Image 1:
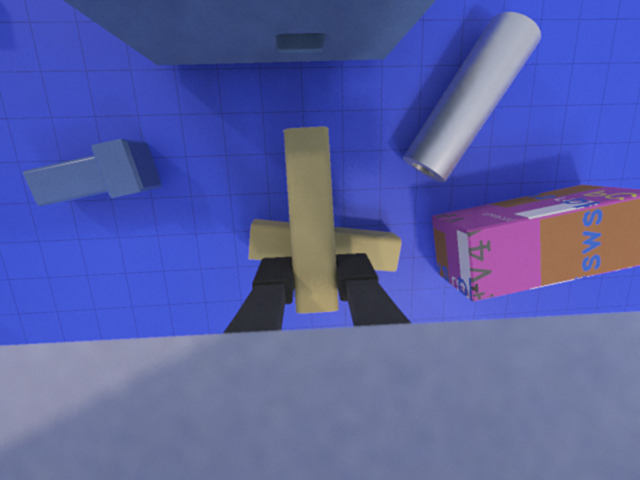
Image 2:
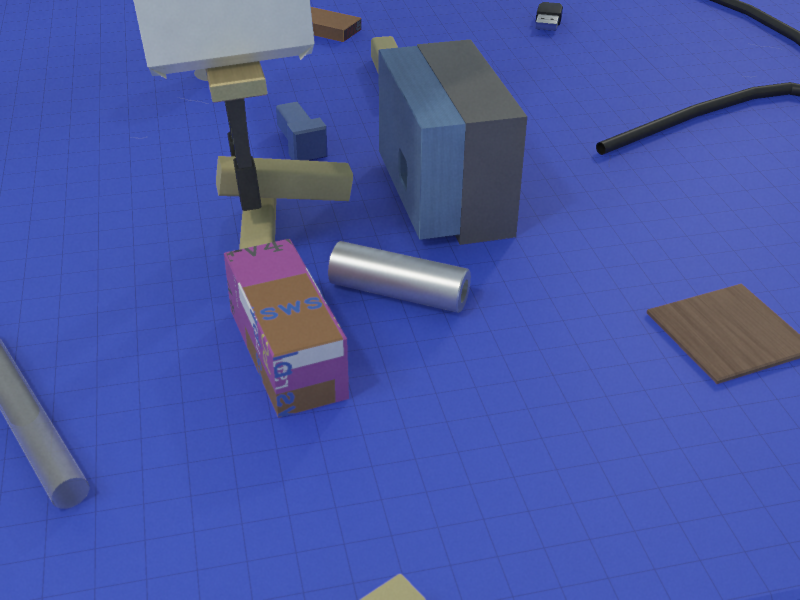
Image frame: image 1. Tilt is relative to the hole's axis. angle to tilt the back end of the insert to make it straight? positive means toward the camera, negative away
-11°

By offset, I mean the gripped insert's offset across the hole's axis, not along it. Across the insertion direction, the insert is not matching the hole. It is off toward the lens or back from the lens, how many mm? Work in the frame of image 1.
Back from the lens, 3 mm.

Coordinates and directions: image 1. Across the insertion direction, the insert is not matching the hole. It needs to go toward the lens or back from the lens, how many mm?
Toward the lens, 3 mm.
